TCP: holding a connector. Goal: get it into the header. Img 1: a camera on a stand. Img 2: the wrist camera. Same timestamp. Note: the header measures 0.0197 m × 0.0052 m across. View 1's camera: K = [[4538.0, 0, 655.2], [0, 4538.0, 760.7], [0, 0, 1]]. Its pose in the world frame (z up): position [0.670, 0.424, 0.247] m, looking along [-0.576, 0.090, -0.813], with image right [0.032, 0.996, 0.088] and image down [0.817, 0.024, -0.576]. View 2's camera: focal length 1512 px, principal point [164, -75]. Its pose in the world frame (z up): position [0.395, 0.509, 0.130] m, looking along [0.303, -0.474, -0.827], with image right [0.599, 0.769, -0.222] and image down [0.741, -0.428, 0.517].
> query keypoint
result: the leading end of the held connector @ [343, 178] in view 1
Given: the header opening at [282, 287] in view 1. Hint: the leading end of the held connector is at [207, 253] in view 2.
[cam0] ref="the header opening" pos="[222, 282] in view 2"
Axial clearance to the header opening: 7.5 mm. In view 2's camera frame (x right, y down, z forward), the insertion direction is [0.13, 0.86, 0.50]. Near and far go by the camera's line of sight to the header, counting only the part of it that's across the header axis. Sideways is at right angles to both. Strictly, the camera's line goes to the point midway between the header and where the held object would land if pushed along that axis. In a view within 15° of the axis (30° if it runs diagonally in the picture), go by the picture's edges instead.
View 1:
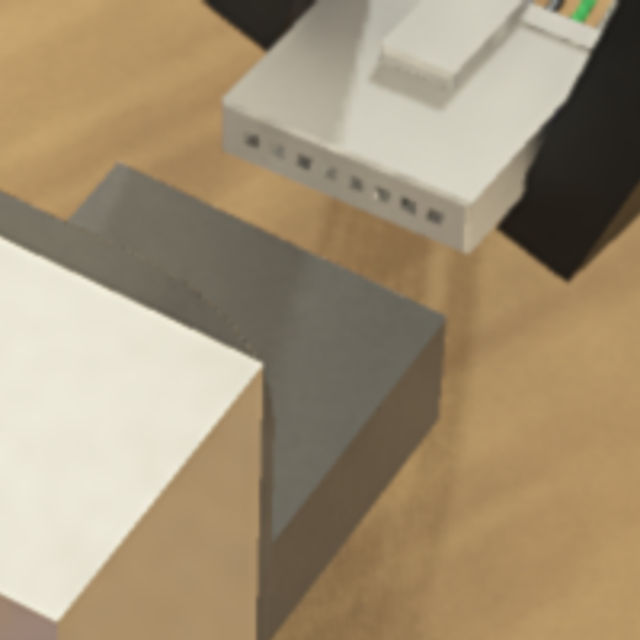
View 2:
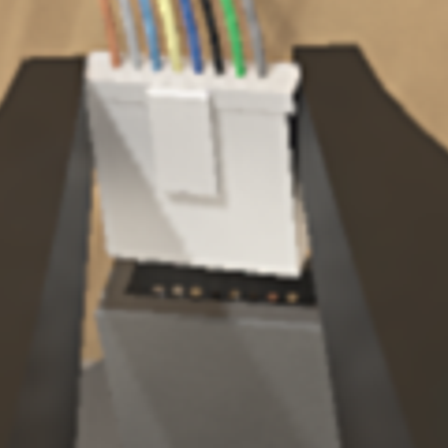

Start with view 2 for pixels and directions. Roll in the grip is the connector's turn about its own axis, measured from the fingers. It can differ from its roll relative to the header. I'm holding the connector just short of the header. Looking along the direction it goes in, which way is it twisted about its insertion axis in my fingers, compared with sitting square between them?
Clockwise
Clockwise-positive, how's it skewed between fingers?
+17.5°
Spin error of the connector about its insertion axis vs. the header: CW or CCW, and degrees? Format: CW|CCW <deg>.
CW 3.6
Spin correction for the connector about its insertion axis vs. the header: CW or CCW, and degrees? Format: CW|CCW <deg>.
CCW 3.6
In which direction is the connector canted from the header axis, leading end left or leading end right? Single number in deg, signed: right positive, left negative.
-2.4
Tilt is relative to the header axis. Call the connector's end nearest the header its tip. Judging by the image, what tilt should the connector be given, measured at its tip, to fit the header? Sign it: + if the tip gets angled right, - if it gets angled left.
2.4°
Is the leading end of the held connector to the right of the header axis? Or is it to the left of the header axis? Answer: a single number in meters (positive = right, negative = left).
-0.0010
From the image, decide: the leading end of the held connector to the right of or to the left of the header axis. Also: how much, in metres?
0.0010 m left
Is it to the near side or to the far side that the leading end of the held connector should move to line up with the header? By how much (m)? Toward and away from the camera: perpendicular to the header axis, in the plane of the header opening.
0.0035 m to the far side
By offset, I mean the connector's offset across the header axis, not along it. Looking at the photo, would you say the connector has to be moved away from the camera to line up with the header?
Yes
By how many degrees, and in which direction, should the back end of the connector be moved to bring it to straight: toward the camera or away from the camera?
5.9°, toward the camera
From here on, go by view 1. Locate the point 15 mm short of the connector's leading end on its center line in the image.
[455, 58]
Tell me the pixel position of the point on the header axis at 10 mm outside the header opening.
[359, 192]
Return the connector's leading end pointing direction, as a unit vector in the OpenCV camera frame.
[-0.47, 0.62, -0.63]
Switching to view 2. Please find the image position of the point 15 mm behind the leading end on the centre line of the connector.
[193, 121]
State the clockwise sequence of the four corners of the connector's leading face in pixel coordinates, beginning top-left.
[123, 229], [308, 249], [298, 277], [108, 257]
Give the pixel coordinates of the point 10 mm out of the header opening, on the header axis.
[211, 207]
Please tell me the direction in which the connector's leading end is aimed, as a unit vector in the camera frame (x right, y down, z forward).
[0.10, 0.91, 0.41]
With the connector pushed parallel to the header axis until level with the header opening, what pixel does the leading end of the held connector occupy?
[216, 309]
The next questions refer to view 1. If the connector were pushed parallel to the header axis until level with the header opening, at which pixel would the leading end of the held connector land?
[284, 250]
